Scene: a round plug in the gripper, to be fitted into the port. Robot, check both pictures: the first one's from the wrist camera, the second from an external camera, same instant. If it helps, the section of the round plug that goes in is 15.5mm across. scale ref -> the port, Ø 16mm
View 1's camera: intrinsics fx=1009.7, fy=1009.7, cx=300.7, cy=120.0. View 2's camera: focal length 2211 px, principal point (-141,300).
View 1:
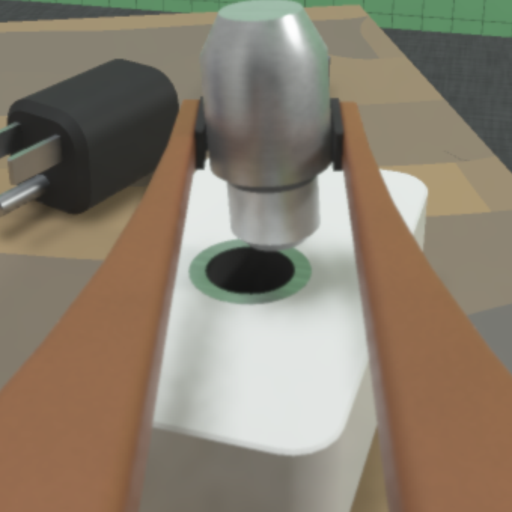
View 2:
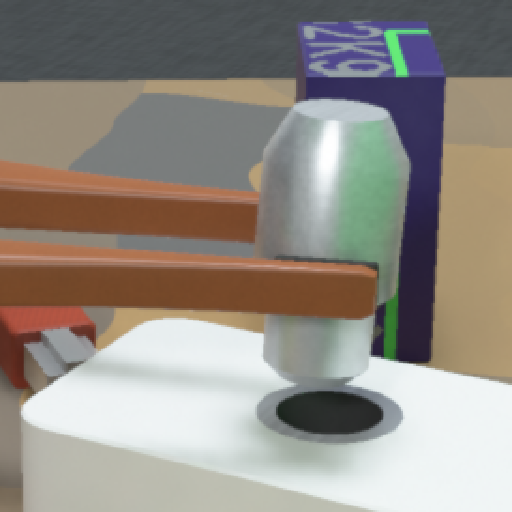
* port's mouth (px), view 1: (250,269)
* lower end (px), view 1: (276,235)
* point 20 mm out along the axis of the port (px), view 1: (250,168)
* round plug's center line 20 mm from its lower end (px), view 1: (268,127)
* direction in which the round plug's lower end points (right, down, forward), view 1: [0.05, 0.93, 0.35]
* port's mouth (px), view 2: (329,412)
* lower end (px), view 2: (313,374)
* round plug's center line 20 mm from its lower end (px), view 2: (327,245)
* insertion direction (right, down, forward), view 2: [0.05, 0.93, 0.37]
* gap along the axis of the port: 8 mm
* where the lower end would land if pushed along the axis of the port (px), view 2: (312,423)
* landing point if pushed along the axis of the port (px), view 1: (276,275)

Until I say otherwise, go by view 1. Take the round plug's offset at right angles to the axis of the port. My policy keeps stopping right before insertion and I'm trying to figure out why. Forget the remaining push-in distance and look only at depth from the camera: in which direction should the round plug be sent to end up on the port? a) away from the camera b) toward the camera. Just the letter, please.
a

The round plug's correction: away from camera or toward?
Away from the camera.

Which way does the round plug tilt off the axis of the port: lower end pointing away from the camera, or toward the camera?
toward

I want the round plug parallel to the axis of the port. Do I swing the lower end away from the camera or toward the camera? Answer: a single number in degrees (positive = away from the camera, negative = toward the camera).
3

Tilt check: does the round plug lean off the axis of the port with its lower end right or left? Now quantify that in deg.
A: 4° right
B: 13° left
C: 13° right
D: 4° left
A

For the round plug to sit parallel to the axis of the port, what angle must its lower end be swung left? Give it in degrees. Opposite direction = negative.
4

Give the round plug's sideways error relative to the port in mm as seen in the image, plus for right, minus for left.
+5 mm

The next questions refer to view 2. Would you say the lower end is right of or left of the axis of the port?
left

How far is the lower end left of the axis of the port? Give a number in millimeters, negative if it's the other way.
2

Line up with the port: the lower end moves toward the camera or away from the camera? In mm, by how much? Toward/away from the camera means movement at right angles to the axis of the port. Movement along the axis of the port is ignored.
4 mm away

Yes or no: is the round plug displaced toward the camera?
Yes
